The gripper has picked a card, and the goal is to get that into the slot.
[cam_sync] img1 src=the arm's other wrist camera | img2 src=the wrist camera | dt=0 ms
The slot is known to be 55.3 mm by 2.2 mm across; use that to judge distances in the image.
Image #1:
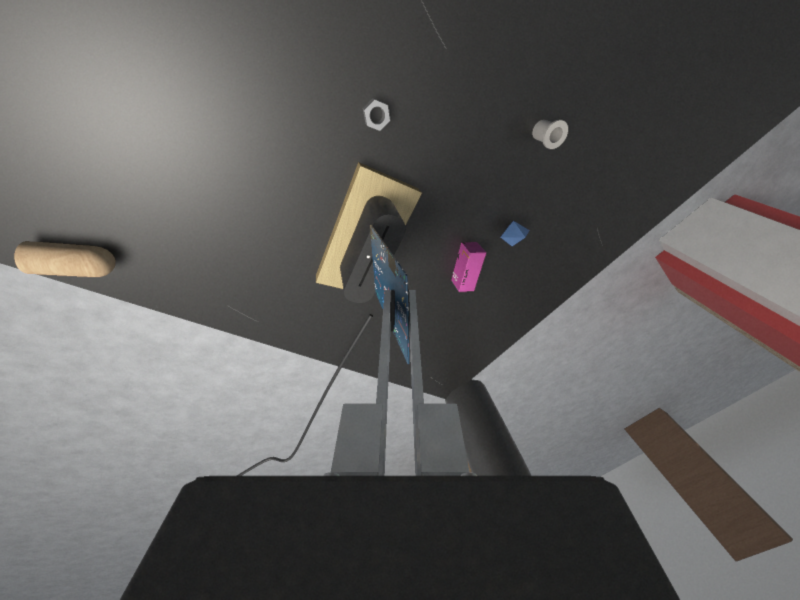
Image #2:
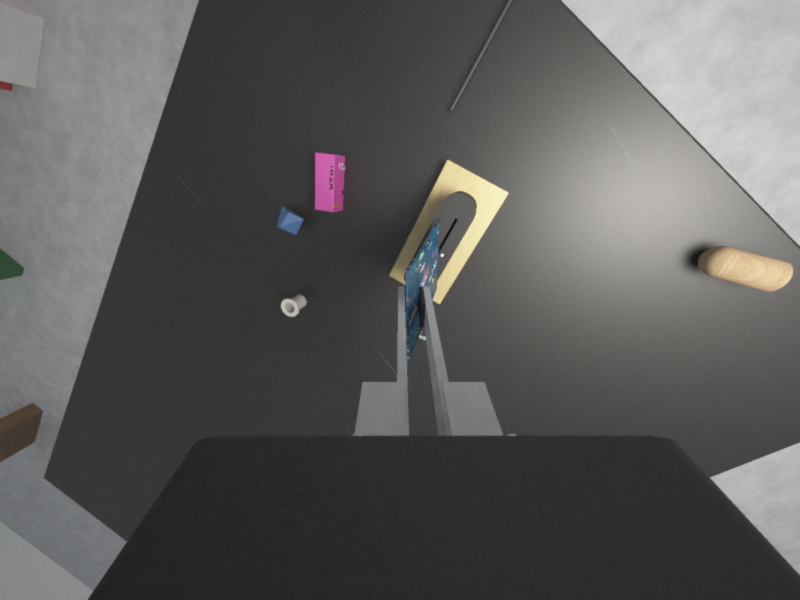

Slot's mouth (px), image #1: x=373, y=258
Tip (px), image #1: x=373, y=260
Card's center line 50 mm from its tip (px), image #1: x=390, y=291
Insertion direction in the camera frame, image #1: [-0.24, -0.62, 0.75]
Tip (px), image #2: x=437, y=255
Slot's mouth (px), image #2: x=437, y=252
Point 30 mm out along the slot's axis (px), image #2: x=431, y=262
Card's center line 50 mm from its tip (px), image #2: x=422, y=288
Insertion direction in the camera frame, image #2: [0.24, -0.36, 0.90]
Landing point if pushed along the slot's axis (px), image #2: x=438, y=254
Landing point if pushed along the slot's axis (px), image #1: x=372, y=256
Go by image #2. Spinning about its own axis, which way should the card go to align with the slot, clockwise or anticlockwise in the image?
It should go clockwise.
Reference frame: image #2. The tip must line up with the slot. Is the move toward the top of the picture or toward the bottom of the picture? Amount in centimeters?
Up, 0.11 cm
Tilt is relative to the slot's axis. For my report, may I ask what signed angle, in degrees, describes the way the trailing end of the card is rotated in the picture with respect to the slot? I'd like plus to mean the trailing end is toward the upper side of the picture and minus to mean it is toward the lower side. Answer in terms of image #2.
-10°
